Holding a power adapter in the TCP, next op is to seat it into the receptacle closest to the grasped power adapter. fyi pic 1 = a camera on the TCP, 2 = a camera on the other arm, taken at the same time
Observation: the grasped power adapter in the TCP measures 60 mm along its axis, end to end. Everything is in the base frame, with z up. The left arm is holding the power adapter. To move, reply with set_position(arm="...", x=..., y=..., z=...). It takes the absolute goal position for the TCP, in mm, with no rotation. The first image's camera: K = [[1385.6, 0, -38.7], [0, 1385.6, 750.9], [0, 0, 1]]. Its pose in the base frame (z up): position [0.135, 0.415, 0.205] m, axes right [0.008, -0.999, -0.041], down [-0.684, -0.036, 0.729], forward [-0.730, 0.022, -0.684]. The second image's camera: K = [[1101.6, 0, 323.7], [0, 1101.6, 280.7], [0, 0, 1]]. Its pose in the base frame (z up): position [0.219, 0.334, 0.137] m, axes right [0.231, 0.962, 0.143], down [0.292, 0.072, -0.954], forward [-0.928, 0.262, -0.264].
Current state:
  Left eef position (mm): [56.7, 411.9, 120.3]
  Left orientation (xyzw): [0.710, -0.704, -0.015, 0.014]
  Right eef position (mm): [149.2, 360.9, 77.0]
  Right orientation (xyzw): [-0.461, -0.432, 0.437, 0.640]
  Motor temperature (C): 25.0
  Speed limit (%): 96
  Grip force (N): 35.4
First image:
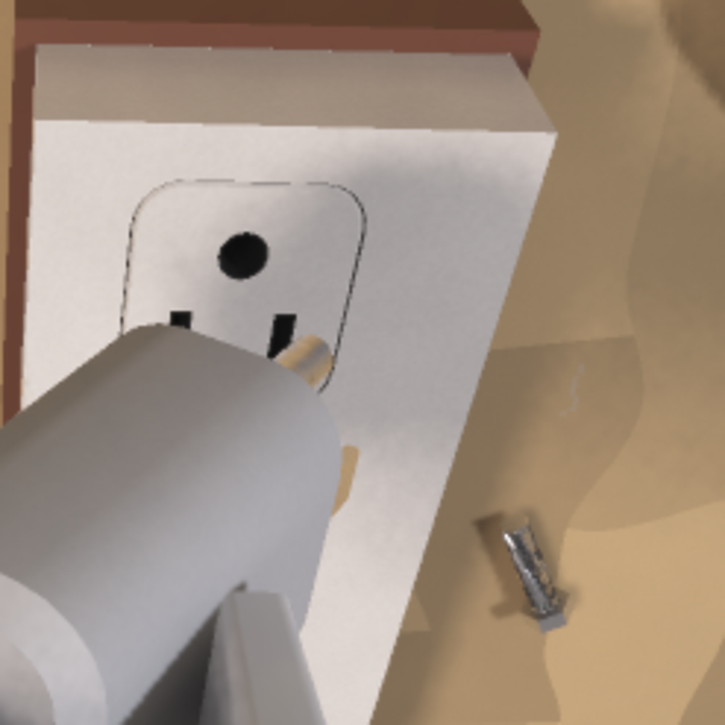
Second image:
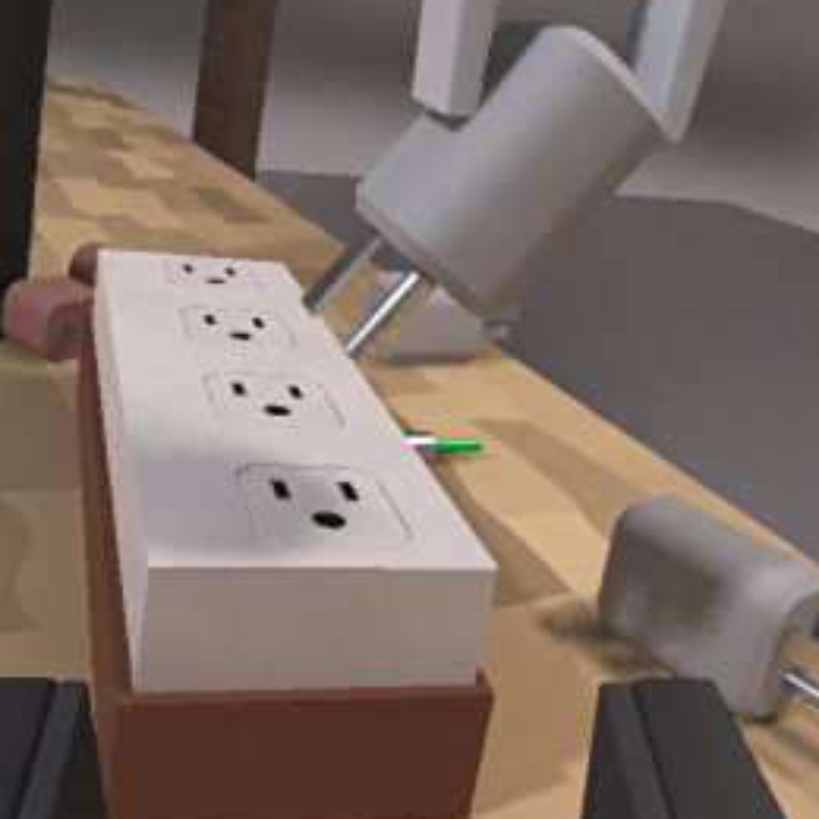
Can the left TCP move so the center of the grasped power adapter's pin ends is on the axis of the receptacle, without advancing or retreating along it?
set_position(arm="left", x=50.6, y=414.8, z=120.3)

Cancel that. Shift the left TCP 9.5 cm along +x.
set_position(arm="left", x=151.7, y=411.9, z=120.3)
